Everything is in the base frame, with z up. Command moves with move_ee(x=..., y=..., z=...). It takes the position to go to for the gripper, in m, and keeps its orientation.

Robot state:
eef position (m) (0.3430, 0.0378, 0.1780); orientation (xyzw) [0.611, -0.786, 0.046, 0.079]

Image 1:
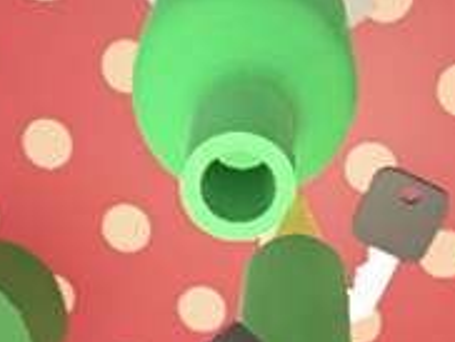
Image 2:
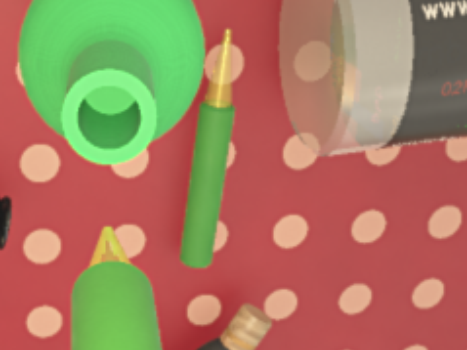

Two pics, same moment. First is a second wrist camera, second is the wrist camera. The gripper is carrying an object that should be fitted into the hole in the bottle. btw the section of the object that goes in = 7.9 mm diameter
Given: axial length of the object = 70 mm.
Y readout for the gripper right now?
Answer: 0.0378 m
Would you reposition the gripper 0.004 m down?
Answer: move_ee(x=0.3430, y=0.0378, z=0.1740)
